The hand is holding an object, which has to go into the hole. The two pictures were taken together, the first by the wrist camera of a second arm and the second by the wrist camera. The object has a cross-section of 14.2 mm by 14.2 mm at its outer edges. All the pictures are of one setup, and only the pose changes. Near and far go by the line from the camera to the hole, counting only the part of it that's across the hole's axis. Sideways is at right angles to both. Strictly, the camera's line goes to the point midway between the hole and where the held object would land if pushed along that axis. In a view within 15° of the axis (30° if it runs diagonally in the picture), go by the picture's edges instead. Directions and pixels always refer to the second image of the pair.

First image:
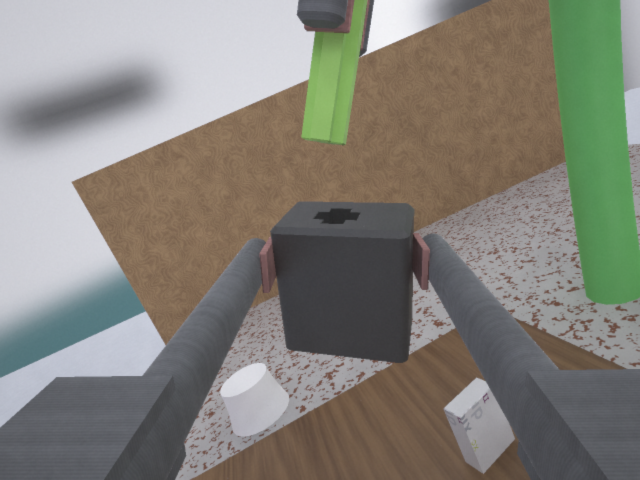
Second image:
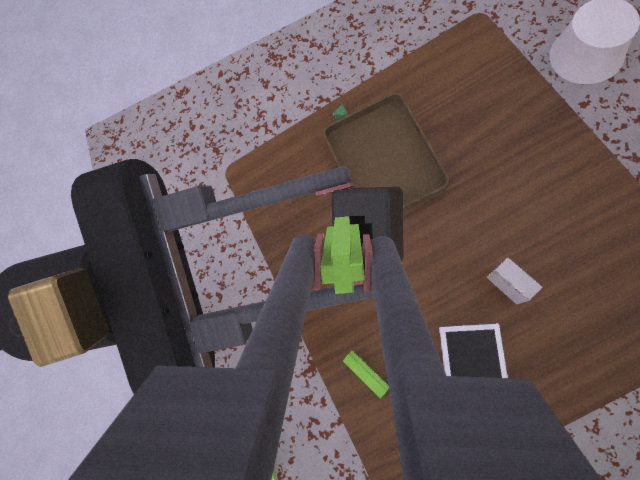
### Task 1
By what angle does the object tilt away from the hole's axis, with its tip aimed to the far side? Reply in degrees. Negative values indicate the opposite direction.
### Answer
10.0
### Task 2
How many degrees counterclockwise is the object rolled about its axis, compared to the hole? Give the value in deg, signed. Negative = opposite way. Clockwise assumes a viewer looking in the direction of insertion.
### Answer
2.7
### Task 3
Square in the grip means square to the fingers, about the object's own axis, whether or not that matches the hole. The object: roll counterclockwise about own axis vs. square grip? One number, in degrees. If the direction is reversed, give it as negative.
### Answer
6.9
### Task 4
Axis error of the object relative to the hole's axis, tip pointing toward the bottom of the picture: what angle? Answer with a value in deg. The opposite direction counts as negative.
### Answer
-14.3
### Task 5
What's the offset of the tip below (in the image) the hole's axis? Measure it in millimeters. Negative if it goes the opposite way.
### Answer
-2.7
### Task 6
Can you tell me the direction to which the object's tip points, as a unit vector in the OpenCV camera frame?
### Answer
[0.04, -0.28, 0.96]

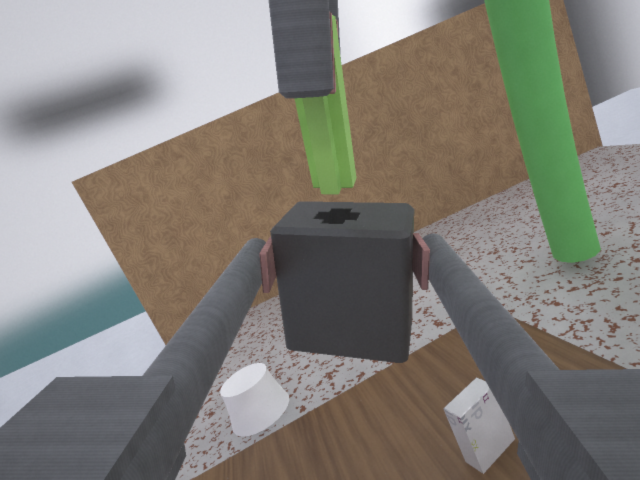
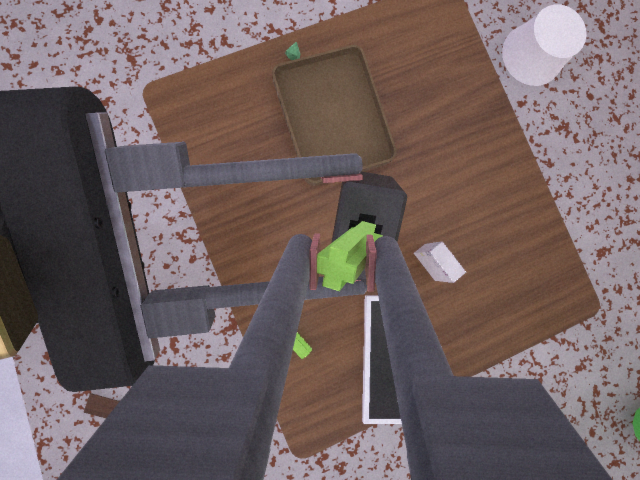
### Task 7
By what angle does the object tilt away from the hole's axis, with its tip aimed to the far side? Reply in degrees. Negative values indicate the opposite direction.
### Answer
6.8
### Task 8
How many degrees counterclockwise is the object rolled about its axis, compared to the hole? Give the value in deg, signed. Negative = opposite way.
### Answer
-1.6
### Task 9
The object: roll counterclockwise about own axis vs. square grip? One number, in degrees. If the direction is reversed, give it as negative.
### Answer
-10.8
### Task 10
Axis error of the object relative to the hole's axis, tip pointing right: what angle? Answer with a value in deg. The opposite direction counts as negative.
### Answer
13.5
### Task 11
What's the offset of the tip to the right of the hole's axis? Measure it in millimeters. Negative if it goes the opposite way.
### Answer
-0.1
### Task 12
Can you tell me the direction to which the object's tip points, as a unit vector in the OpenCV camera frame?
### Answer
[0.29, -0.20, 0.94]

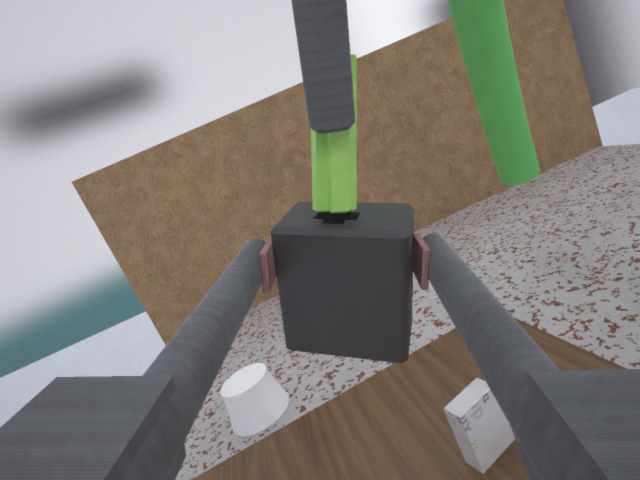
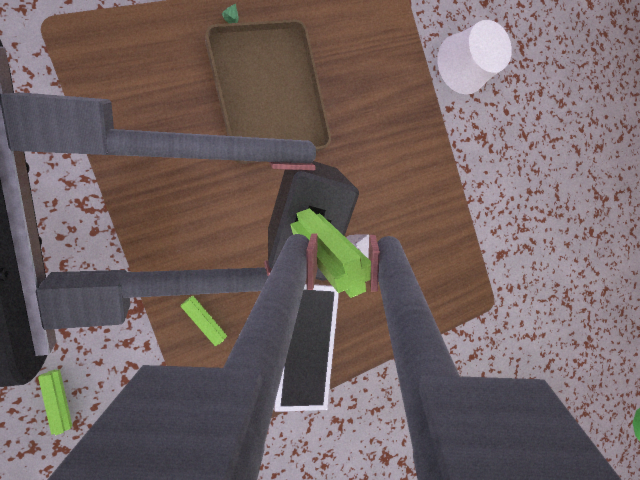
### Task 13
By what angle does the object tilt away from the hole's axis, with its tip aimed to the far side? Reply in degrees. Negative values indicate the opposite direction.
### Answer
-7.8
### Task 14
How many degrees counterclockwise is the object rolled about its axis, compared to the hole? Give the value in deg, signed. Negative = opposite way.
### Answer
31.4
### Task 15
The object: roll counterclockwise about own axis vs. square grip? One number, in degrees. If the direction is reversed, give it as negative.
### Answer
12.6
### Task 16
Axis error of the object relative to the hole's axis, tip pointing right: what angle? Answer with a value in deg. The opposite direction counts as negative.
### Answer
-11.6
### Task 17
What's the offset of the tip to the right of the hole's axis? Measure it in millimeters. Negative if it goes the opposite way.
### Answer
-2.6
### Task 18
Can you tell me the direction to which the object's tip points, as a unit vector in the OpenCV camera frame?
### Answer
[-0.37, -0.37, 0.85]
